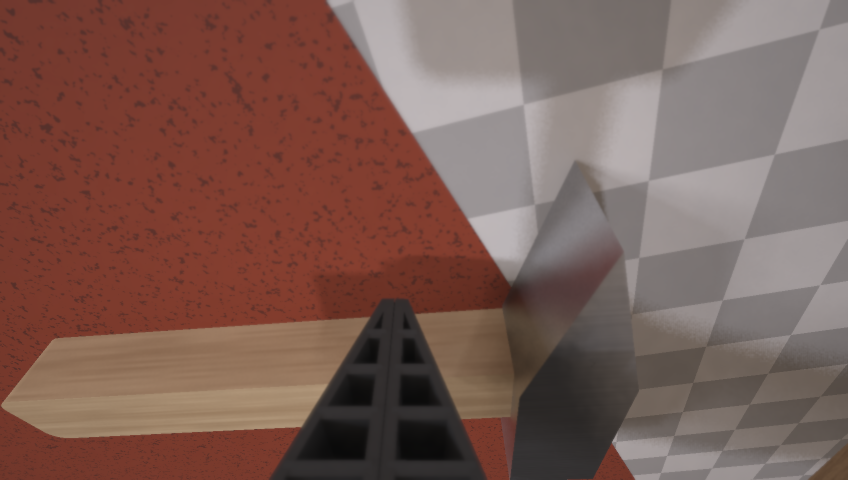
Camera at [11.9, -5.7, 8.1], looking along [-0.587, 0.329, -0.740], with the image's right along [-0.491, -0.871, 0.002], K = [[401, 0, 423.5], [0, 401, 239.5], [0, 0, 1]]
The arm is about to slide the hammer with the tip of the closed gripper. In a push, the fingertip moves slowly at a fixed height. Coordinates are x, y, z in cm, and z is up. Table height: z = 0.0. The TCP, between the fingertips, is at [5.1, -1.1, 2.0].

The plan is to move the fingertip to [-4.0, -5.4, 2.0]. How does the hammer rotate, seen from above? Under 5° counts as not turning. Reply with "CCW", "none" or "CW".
CW
